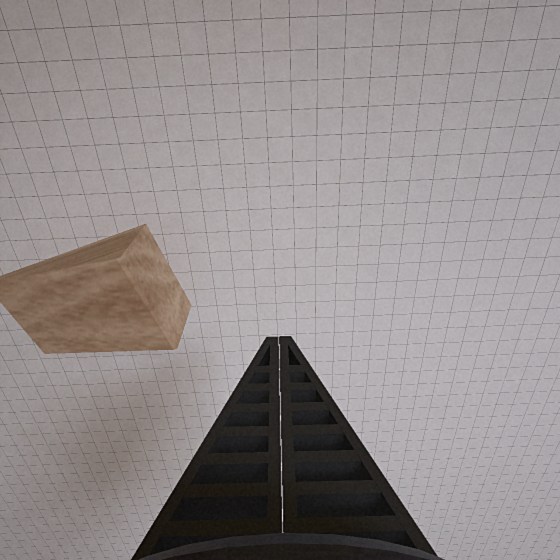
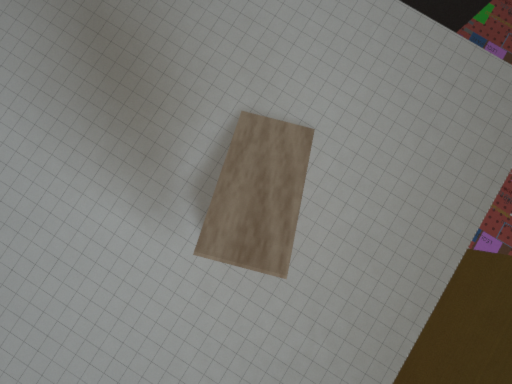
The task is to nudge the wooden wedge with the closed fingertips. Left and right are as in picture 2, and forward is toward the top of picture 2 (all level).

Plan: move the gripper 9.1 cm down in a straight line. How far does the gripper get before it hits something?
About 8.5 cm
